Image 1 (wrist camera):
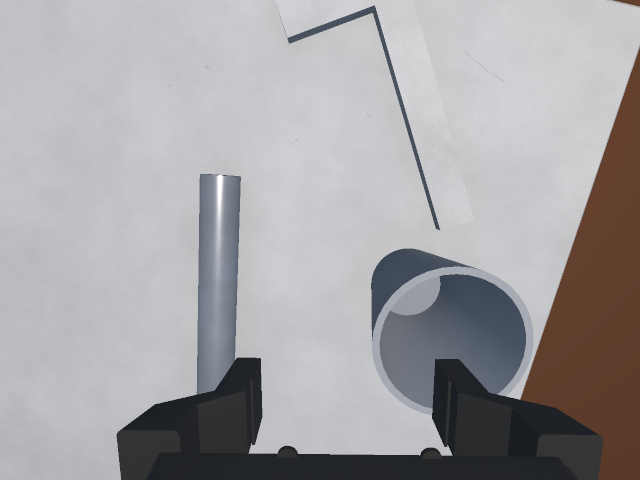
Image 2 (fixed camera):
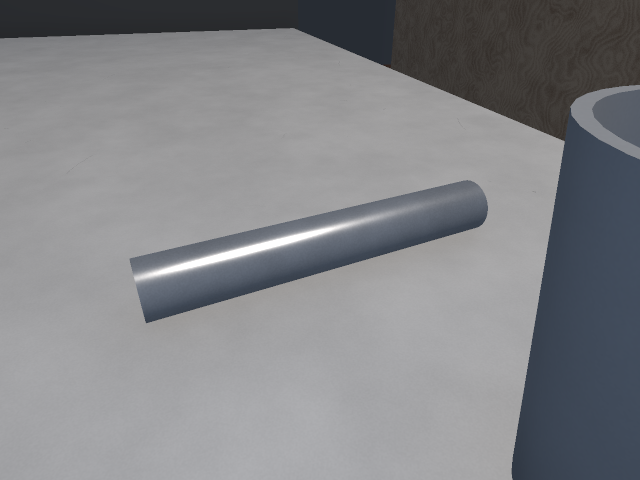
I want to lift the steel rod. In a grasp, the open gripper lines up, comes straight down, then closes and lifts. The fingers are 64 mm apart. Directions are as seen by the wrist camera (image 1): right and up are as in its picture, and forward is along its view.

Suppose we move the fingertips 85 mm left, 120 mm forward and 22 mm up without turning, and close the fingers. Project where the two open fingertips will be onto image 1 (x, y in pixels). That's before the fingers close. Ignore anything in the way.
[165, 287] and [257, 287]

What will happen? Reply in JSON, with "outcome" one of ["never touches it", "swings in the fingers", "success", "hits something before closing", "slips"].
{"outcome": "success"}

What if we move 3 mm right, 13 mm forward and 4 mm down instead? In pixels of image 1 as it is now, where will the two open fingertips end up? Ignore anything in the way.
[274, 385] and [431, 387]

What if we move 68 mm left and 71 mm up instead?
[80, 197] and [250, 197]
